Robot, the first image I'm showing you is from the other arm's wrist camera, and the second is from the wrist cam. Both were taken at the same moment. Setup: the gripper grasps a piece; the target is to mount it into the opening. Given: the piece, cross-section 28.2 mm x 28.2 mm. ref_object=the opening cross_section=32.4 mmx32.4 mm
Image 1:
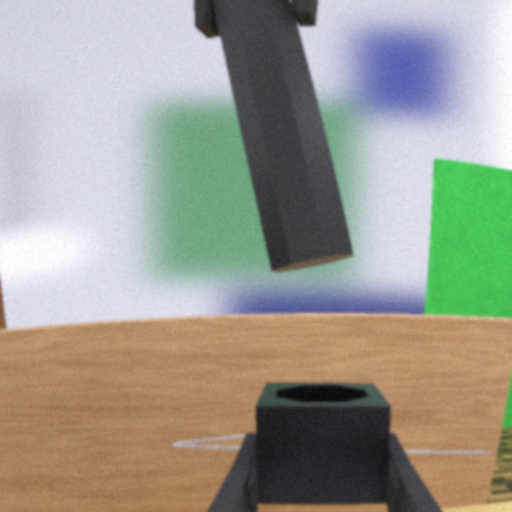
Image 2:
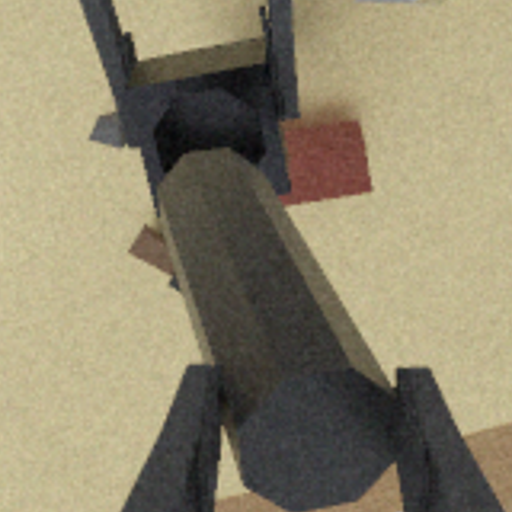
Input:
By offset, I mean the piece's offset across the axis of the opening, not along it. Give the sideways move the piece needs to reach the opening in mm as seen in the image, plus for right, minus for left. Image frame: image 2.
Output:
-3 mm
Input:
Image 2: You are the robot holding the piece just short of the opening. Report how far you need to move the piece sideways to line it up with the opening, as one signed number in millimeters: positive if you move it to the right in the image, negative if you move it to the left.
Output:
-3 mm
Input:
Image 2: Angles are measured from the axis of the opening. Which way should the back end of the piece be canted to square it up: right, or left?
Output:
It should be canted left.
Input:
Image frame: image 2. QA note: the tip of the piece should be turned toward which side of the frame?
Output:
Right
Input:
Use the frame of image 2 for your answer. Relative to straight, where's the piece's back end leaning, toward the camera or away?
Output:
It's leaning toward the camera.
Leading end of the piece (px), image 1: (313, 263)
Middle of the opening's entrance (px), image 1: (321, 393)
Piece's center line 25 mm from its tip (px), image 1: (298, 194)
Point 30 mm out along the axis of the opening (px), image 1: (322, 307)
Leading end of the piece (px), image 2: (212, 200)
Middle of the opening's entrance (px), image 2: (209, 141)
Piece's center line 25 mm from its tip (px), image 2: (229, 237)
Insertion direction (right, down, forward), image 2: [0.01, -0.52, 0.85]
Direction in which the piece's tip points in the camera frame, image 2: [-0.20, -0.49, 0.85]
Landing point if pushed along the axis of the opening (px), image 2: (218, 142)
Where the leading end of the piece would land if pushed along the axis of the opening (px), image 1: (313, 392)
